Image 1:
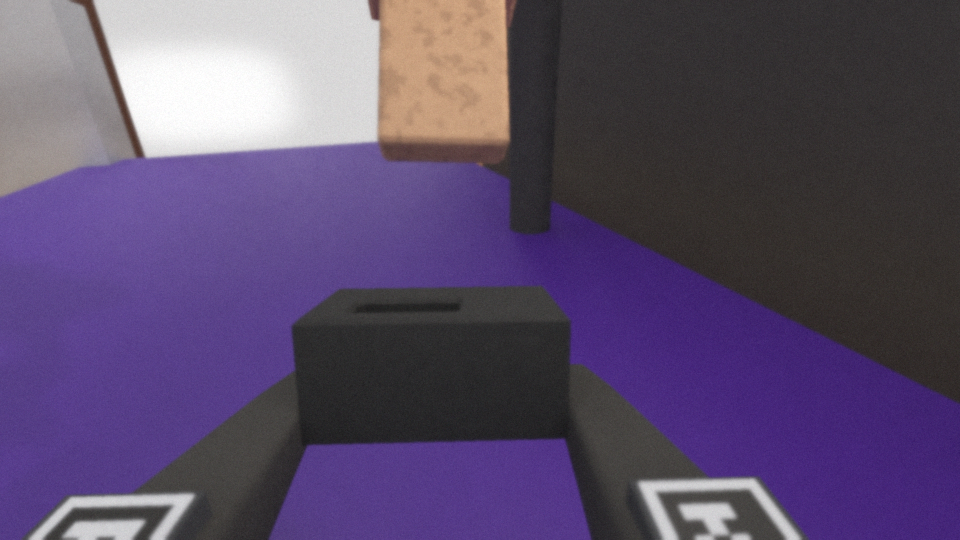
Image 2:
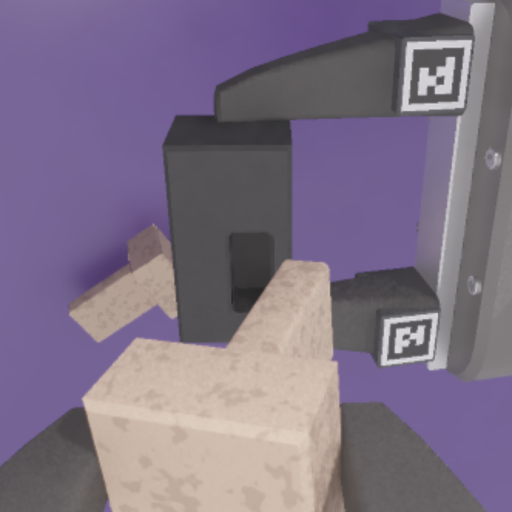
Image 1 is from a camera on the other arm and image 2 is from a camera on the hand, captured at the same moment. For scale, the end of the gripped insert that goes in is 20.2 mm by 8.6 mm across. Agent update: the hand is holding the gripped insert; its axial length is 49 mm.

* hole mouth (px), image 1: (407, 305)
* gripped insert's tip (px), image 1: (443, 153)
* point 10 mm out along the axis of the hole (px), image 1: (405, 254)
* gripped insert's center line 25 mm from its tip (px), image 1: (442, 13)
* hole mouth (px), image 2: (250, 275)
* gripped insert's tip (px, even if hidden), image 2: (309, 308)
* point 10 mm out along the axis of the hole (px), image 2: (249, 298)
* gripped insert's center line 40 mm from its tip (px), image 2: (228, 461)
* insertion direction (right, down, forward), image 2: [-0.03, -0.46, 0.89]
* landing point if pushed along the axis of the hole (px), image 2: (302, 241)
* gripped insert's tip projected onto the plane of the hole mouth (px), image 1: (447, 321)
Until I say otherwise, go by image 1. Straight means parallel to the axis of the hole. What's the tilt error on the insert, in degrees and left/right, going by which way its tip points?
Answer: 2° left
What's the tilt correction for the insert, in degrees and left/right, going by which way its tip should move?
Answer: 2° right
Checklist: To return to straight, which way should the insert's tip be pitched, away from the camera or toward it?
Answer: The tip should be pitched 19° away from the camera.
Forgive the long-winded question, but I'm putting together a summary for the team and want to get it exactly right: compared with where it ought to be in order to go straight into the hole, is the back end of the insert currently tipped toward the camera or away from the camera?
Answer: Away
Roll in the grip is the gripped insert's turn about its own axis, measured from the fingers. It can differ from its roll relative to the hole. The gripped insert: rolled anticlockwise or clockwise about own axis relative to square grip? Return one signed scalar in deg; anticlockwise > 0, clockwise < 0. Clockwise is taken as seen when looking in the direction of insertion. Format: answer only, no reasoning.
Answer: 4
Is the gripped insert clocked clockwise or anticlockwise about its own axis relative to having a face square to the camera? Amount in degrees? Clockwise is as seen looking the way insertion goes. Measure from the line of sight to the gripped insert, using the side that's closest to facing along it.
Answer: anticlockwise, 1°
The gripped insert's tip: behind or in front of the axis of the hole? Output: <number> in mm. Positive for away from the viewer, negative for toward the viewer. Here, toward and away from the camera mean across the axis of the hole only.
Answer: -12.5
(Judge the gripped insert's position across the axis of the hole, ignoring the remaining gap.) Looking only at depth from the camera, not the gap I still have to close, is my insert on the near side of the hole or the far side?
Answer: It's on the near side.
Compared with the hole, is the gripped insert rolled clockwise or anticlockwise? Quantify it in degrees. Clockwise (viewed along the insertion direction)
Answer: anticlockwise, 4°
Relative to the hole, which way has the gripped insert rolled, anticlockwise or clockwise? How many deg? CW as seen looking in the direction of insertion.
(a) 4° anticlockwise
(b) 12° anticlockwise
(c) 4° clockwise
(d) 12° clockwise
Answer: a
